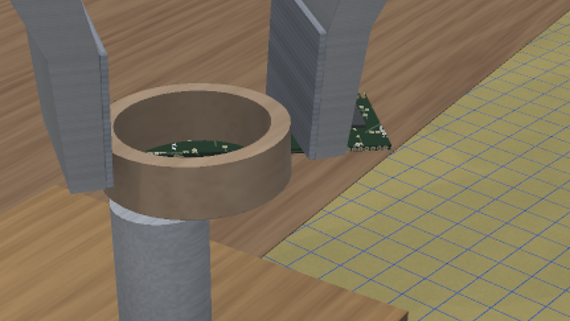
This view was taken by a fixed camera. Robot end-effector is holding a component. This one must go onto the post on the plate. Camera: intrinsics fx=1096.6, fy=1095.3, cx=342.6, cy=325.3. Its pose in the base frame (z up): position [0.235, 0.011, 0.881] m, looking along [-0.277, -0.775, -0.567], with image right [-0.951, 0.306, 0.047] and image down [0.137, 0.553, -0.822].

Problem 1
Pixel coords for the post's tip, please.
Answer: (159, 200)

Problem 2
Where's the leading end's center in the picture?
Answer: (196, 173)

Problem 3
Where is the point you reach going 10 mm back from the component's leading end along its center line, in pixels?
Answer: (192, 123)

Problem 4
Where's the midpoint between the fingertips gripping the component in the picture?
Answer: (194, 137)

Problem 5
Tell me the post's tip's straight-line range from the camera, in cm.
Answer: 21.0 cm

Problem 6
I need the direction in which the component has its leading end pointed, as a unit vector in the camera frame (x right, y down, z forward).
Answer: [-0.01, 0.82, 0.58]

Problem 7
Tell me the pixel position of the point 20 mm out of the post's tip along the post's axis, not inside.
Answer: (154, 100)

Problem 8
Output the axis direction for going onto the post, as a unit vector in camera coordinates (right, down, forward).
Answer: [-0.05, 0.82, 0.57]

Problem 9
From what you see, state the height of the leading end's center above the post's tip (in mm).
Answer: 6.4 mm

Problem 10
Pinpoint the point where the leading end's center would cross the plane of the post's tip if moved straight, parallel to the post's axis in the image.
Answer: (197, 204)

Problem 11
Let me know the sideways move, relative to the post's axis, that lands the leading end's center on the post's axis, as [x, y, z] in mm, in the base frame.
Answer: [6.6, -3.0, 0.0]

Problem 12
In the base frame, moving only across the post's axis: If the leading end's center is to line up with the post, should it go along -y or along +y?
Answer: -y

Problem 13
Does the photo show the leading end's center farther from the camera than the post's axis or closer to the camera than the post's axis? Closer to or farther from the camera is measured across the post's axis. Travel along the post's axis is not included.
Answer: Closer

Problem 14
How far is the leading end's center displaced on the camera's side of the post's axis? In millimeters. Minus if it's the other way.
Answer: 1.9

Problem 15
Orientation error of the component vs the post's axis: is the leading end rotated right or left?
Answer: Right
